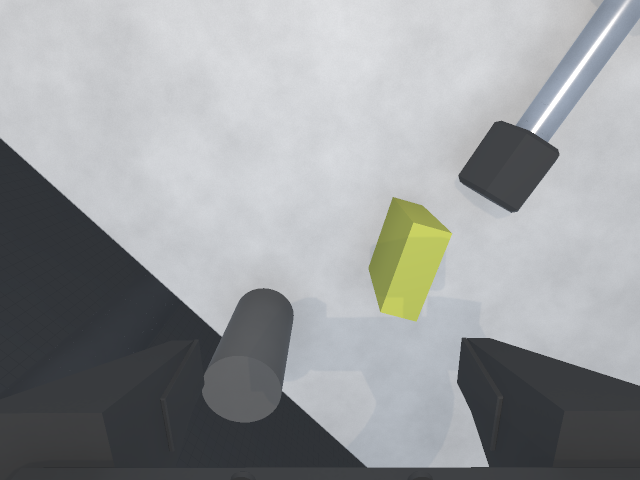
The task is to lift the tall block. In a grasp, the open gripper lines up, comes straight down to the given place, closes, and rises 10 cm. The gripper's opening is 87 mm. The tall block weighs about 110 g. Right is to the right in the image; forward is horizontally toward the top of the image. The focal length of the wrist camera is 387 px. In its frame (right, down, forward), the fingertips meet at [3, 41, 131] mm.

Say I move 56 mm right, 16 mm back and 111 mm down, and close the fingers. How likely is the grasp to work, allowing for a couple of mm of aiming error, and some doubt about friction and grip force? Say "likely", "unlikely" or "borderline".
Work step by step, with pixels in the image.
Open fingertips: [348, 276] and [488, 274]
Their height above the table: 80 mm
Way in: clear.
Between the pads: nothing. They close 3 mm short of it.
Answer: unlikely

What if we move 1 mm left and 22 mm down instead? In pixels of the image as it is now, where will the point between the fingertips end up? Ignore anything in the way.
[326, 326]

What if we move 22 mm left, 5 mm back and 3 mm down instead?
[265, 367]

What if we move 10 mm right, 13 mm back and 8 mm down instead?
[355, 378]

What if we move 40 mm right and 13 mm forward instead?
[451, 329]

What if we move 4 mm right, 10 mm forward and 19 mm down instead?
[340, 306]

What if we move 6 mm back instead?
[329, 376]

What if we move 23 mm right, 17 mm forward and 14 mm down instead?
[393, 296]

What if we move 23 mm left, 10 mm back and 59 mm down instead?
[282, 306]
